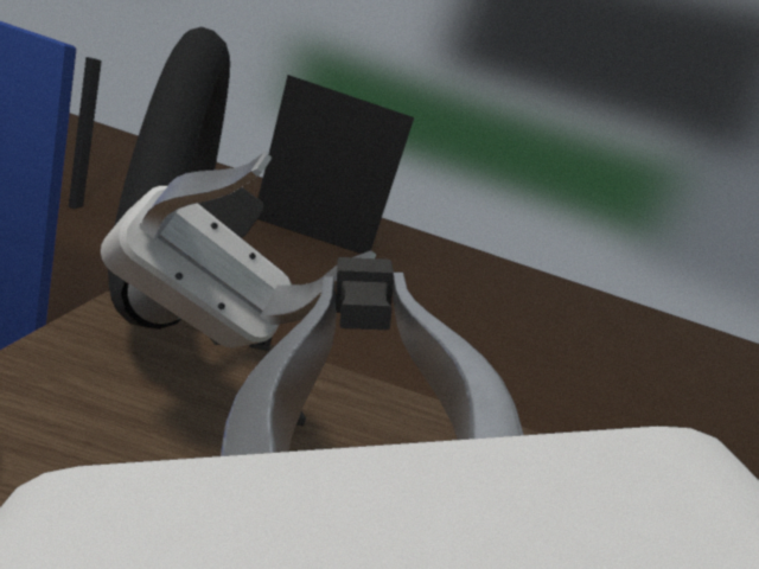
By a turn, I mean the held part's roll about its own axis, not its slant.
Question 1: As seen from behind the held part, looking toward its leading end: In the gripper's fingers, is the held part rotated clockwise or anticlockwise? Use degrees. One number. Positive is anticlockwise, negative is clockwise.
-6
